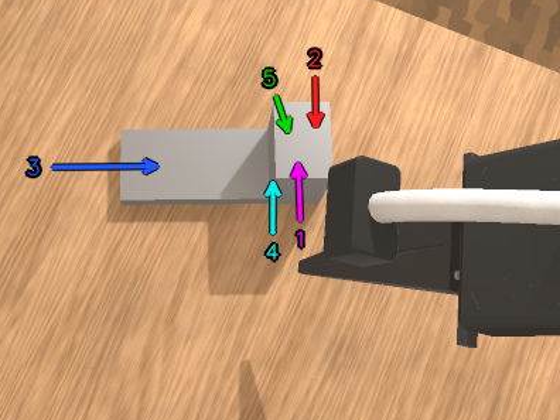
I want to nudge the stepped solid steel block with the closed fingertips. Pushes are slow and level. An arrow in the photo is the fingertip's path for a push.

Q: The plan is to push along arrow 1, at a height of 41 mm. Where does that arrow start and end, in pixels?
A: From (300, 219) to (298, 165)

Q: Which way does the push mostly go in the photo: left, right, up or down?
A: up

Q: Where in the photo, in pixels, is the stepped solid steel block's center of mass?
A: (257, 159)

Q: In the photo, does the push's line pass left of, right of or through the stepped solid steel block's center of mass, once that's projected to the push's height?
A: Right of it

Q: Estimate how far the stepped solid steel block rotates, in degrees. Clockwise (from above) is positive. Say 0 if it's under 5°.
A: -14
